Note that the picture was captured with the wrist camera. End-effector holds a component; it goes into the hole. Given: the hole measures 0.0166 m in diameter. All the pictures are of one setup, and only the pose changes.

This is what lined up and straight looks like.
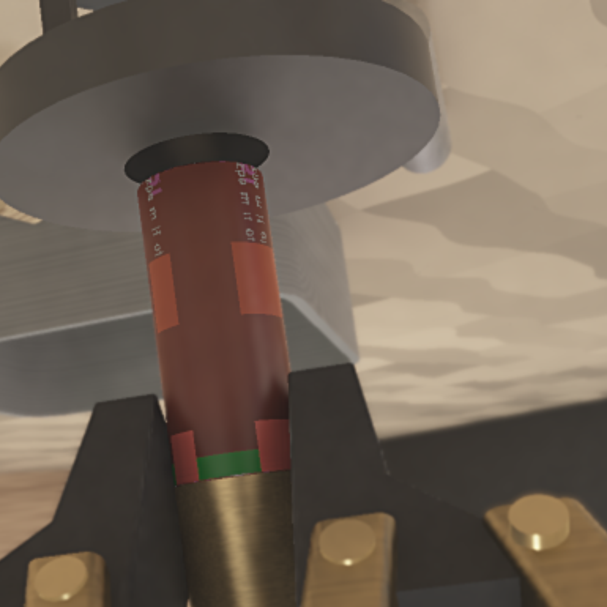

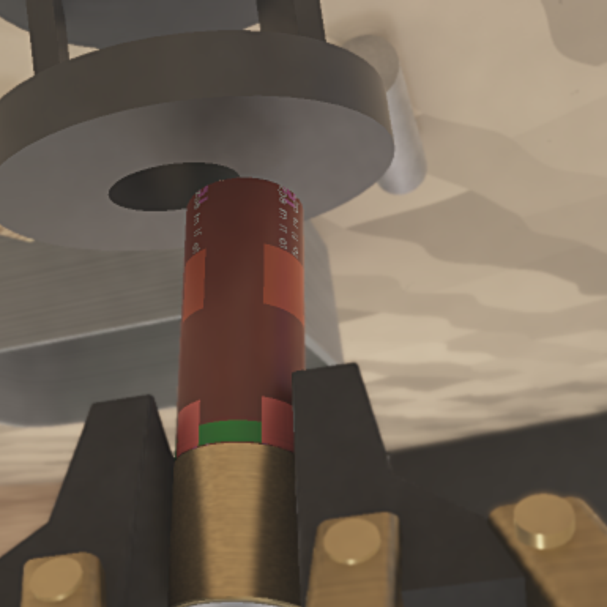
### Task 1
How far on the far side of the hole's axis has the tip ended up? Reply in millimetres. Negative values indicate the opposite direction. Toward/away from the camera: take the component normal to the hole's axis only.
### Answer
-1.6

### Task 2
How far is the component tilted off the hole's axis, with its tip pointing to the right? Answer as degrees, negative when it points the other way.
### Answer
8.0

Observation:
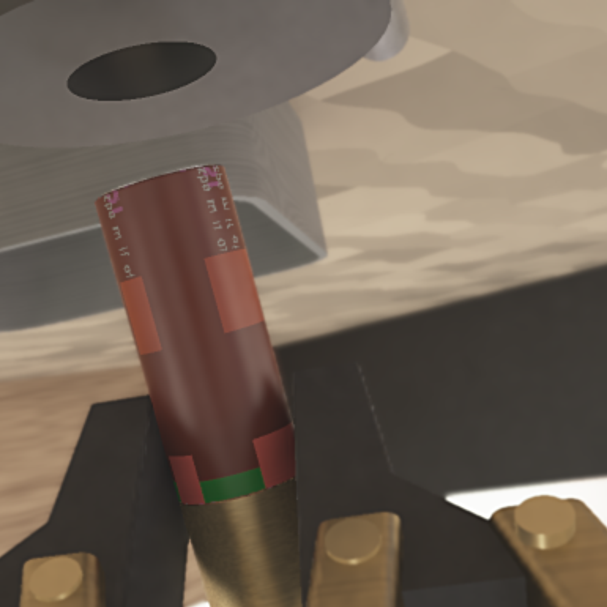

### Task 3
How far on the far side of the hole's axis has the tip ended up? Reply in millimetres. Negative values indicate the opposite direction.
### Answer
-2.5

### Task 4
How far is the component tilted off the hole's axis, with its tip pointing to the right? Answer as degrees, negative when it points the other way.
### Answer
-4.3

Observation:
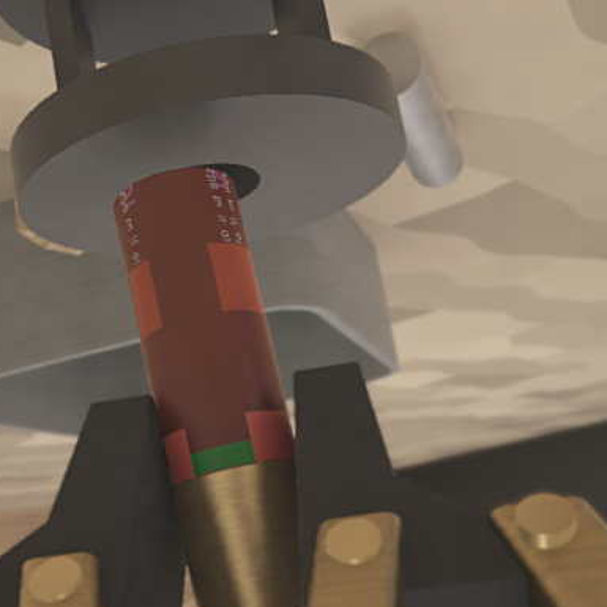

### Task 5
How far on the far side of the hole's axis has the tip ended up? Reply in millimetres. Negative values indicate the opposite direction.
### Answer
-14.5

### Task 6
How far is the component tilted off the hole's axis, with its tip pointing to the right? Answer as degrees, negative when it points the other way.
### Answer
-2.9

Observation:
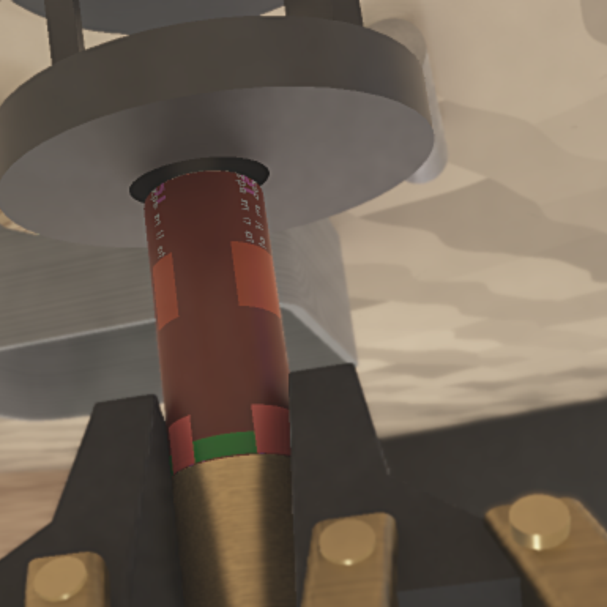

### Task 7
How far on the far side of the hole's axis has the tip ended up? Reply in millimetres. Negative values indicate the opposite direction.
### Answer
2.0

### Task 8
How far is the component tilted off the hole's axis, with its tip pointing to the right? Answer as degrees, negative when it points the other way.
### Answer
0.6

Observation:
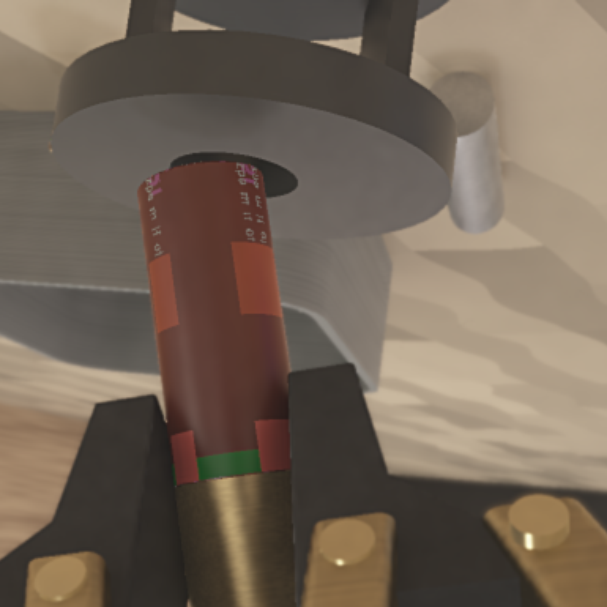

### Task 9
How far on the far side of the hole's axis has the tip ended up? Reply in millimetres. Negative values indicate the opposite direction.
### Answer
-14.6

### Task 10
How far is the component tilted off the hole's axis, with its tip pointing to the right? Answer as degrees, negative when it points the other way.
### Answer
-15.1

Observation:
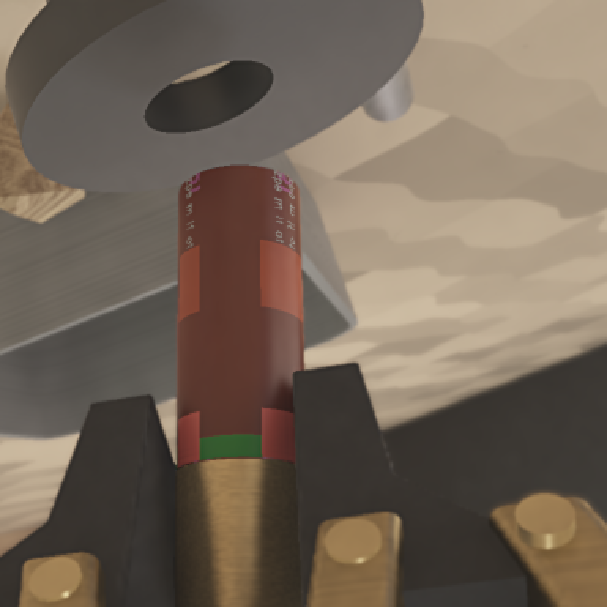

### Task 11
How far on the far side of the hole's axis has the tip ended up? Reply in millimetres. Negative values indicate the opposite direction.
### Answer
-2.6

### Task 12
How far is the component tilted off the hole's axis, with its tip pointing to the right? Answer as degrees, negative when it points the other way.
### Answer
16.4

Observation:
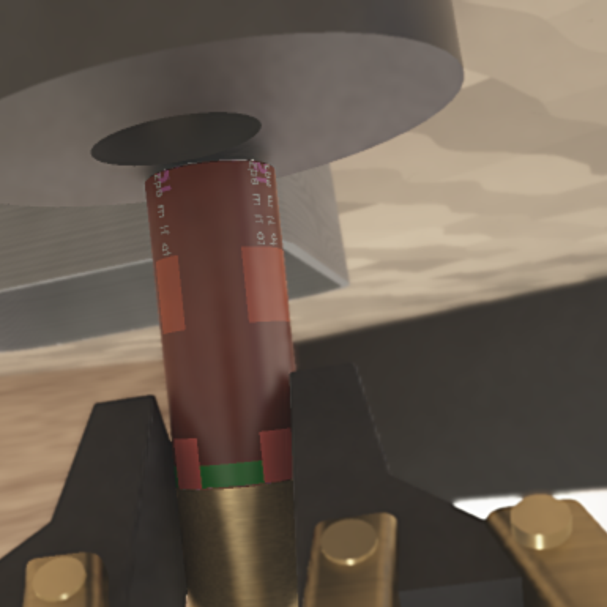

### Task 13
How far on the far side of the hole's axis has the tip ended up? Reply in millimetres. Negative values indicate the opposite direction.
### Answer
13.8

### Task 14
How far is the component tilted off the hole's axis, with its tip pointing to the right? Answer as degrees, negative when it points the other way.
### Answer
3.7
